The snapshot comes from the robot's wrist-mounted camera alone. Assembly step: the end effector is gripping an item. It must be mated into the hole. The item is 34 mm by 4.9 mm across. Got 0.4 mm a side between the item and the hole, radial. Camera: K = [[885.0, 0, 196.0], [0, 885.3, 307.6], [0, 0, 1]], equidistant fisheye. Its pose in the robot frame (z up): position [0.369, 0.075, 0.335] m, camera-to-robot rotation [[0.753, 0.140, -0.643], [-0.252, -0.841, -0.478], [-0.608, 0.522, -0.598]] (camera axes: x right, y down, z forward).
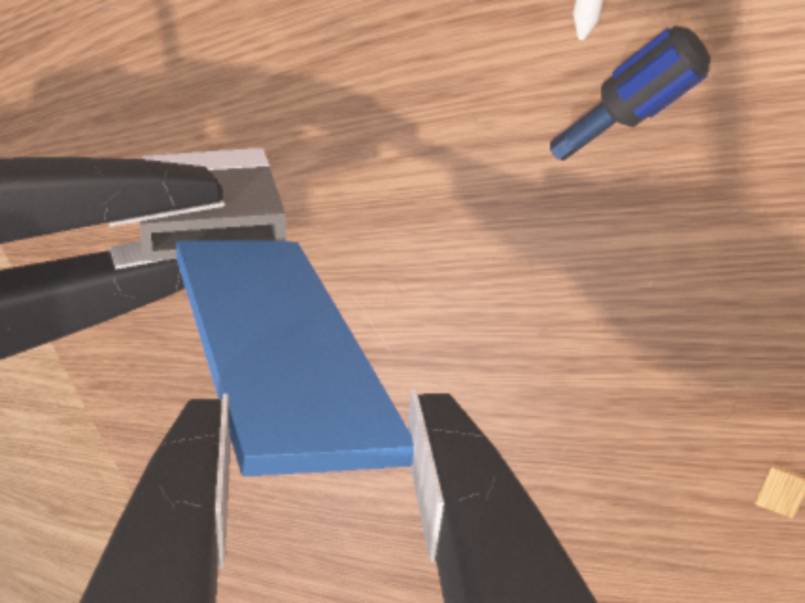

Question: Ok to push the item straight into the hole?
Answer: Not yet. Tilt the item's rear end 6° left, pivoting on its tip. Twist it 7° counterclockwise, as seen from its rear end. Move the item 6.0 mm left and 2.8 mm towards the camera. Then push it straight in.
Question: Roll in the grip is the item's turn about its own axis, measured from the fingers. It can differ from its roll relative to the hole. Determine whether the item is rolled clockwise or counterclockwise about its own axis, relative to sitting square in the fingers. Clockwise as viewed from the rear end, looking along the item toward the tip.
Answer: Clockwise
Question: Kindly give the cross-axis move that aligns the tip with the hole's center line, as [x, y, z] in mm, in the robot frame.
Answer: [-4.3, 3.3, 3.8]
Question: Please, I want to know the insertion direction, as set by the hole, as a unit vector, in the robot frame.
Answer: [-0.66, 0.00, -0.75]
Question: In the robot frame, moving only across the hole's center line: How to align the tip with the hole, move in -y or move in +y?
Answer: +y
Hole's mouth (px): (213, 237)
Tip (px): (237, 249)
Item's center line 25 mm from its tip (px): (255, 290)
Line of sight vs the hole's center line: 25°
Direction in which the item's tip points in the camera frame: [-0.15, -0.47, 0.87]
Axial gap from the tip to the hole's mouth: 4.1 mm
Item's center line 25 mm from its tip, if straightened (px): (245, 291)
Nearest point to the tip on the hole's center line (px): (214, 243)
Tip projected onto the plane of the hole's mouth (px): (236, 242)
